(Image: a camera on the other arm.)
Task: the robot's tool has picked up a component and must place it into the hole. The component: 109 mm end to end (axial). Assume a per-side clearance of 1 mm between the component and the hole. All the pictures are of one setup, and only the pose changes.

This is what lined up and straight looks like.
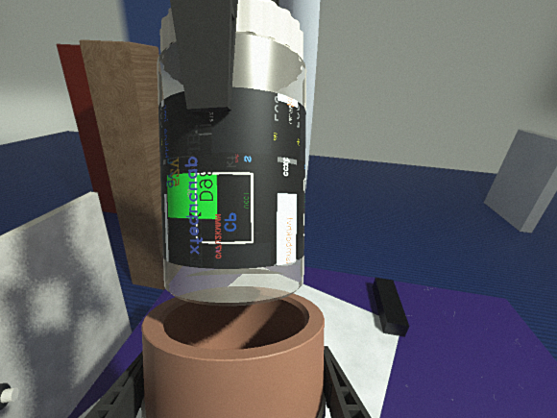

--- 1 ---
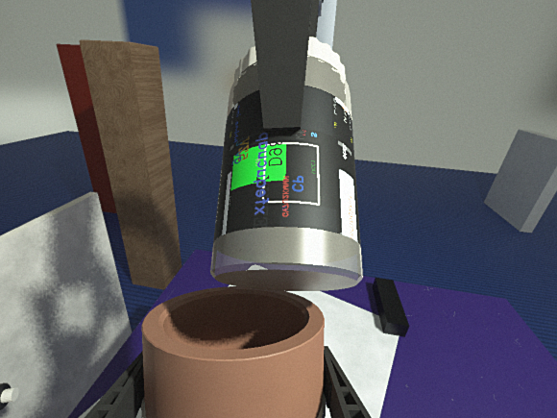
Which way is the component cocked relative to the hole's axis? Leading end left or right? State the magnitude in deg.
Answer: 3 degrees left
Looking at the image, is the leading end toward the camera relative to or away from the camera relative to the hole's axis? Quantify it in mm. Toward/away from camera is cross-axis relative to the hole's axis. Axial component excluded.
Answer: 12.1 mm toward
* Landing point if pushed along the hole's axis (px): (284, 322)
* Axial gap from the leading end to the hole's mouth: 17.8 mm

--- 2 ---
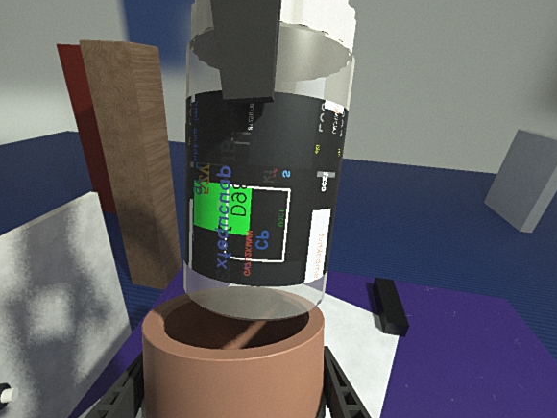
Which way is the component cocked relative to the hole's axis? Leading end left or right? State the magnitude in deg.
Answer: 4 degrees left
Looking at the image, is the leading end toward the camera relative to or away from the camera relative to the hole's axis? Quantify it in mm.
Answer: 2.8 mm toward
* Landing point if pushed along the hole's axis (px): (254, 313)
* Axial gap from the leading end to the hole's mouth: 13.4 mm

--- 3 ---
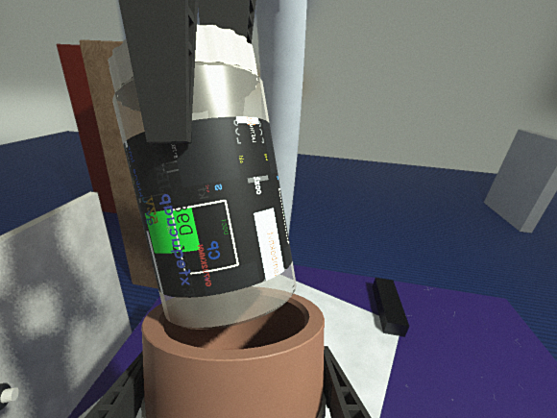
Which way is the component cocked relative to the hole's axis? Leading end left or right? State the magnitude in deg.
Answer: 10 degrees right
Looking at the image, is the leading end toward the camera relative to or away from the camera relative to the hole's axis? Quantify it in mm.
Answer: 4.4 mm away
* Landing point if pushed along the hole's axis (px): (232, 308)
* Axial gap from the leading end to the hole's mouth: 5.7 mm

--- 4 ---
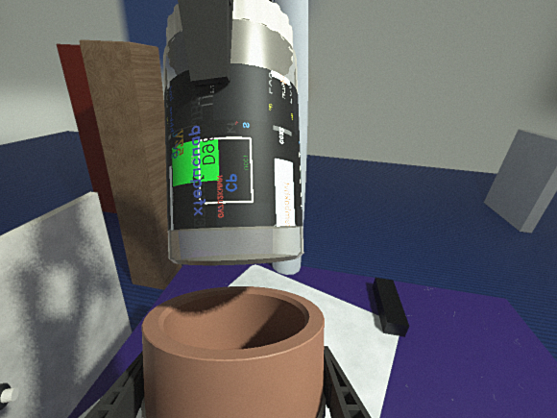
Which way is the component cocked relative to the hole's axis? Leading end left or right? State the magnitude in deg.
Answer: 1 degree right
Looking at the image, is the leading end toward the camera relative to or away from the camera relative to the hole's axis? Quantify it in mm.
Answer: 4.5 mm away
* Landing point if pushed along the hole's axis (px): (237, 308)
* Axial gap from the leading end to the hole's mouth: 25.3 mm

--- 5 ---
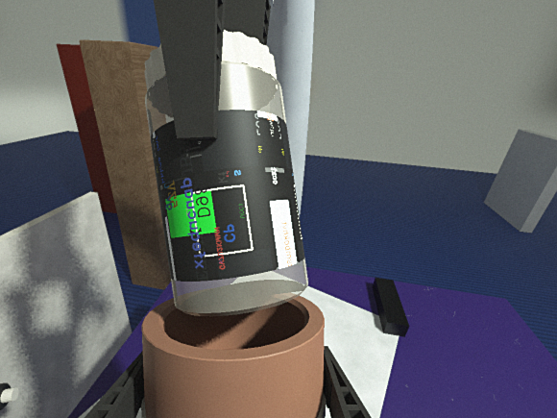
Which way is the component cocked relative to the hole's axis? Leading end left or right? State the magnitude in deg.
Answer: 8 degrees right
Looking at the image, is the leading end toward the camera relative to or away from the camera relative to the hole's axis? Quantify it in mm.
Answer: 2.9 mm away
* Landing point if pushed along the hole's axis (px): (243, 309)
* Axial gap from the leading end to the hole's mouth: 7.6 mm

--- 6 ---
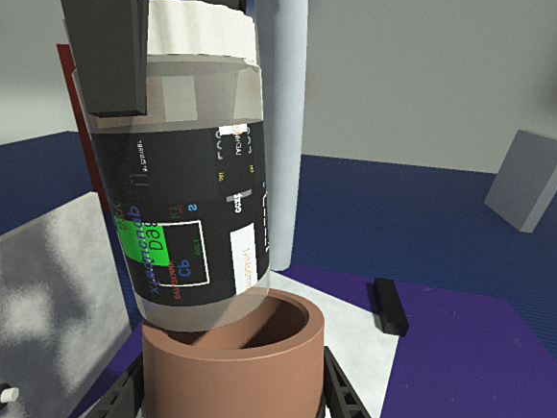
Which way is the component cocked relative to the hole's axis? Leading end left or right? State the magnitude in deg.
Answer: 6 degrees right
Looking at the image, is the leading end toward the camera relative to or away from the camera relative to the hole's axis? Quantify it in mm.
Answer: 9.0 mm away
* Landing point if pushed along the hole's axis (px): (207, 306)
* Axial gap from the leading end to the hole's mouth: 10.0 mm

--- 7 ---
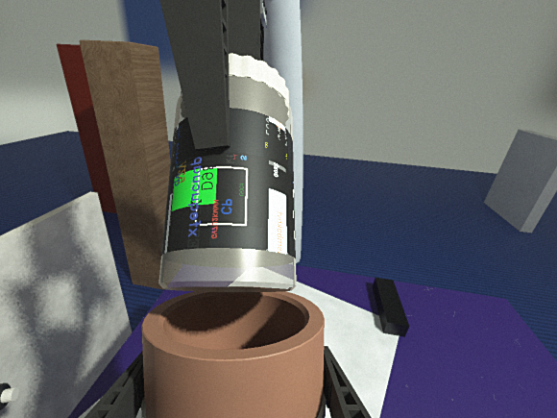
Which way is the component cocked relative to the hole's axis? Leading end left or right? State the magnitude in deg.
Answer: 2 degrees left
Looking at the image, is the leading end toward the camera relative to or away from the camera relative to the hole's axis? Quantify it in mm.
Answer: 1.0 mm away
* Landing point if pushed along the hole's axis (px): (229, 311)
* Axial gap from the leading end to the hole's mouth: 10.5 mm
